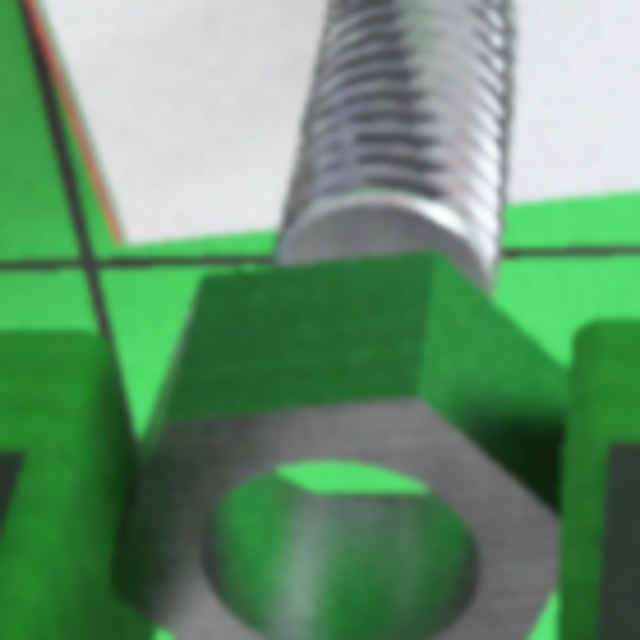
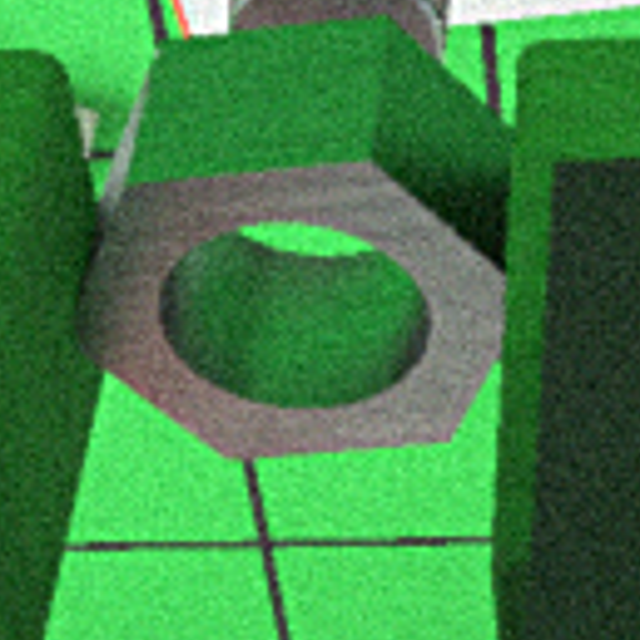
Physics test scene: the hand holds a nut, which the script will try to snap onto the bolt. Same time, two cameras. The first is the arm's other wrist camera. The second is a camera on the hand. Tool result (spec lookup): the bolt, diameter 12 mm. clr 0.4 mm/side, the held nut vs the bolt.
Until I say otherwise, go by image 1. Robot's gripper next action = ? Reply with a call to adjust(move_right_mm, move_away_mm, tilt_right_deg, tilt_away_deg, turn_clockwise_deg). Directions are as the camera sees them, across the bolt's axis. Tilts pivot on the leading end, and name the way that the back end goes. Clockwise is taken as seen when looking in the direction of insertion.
adjust(0.0, 0.0, 0, 0, 0)
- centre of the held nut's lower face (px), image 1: (364, 408)
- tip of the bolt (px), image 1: (383, 285)
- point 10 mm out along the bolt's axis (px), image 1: (362, 419)
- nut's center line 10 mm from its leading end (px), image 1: (340, 560)
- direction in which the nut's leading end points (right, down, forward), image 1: [0.03, -0.60, 0.80]
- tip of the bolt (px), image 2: (334, 45)
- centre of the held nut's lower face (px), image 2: (317, 166)
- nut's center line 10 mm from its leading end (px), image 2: (295, 316)
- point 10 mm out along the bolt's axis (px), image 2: (315, 177)
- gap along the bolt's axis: 0.92 cm
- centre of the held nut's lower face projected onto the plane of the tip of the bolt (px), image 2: (334, 45)
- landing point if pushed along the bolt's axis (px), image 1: (383, 285)

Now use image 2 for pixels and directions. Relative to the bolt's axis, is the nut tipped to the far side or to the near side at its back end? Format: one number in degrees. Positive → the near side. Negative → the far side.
-0.1
